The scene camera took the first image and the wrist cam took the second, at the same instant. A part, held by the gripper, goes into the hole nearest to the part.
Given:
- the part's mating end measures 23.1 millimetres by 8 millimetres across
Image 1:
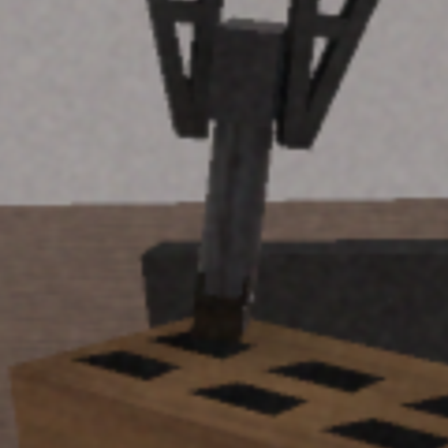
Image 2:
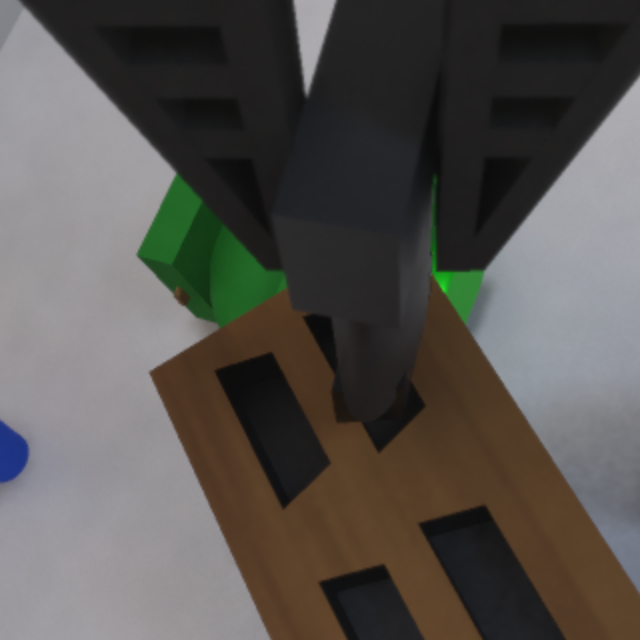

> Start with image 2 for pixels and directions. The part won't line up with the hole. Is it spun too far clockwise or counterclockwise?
It's spun 39° too far clockwise.

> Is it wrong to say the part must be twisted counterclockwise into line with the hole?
No

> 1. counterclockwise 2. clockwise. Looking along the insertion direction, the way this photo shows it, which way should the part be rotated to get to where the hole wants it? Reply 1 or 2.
1

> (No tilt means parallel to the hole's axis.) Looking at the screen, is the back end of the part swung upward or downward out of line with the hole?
upward

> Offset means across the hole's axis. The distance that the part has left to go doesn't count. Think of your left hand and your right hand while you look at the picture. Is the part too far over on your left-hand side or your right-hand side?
It's too far over on the right-hand side.

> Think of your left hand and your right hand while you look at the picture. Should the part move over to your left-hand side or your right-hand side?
It should move over to the left-hand side.

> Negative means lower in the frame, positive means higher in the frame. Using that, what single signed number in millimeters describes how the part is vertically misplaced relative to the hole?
+1.0 mm

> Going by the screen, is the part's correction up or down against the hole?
The correction is down on the screen.

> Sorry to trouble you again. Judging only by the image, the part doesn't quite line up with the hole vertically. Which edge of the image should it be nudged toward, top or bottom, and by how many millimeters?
Bottom, 1.0 mm

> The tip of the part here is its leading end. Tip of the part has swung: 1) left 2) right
1

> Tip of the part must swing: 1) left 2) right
2
